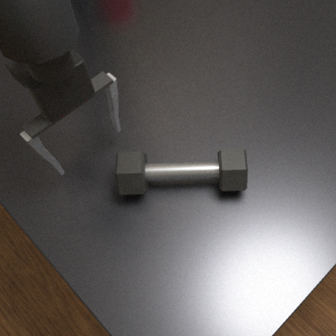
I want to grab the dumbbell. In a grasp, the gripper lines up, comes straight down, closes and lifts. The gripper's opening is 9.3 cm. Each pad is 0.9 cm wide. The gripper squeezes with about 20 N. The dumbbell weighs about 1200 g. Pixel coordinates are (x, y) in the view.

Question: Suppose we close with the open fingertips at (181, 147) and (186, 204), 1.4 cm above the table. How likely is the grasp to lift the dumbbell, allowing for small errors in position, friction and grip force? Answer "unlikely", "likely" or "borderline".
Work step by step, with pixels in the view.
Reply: Way in: clear.
The fingers overlap it by 2.7 cm from their tips.
Width at the pads: 2.4 cm
Once gripped, the pads press on it head-on.
Weight: about 1200 g
Center of mass: (182, 171), 0.1 cm horizontally from the middle of where it's gripped
The pads can hold that.
Answer: likely
